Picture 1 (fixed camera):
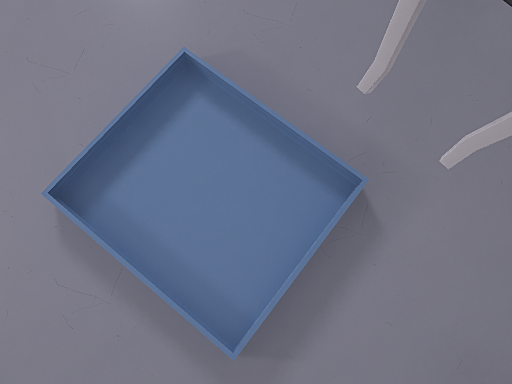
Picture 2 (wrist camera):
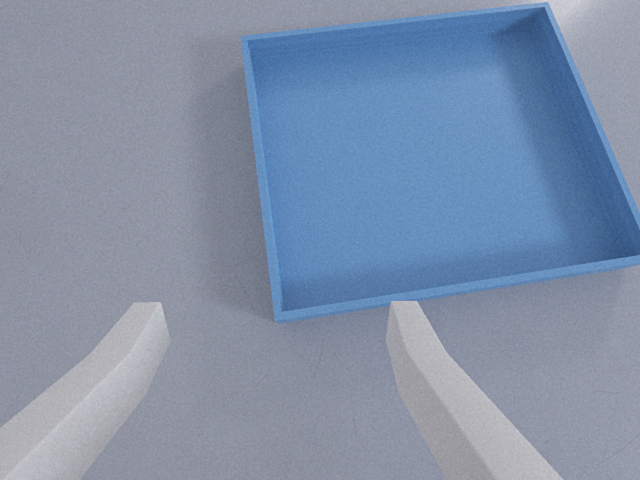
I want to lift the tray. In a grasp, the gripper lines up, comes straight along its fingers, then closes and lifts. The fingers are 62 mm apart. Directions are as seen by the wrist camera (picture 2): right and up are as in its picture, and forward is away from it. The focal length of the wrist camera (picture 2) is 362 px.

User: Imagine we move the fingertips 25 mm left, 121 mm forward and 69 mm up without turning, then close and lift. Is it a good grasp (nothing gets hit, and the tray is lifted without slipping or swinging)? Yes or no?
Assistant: Yes
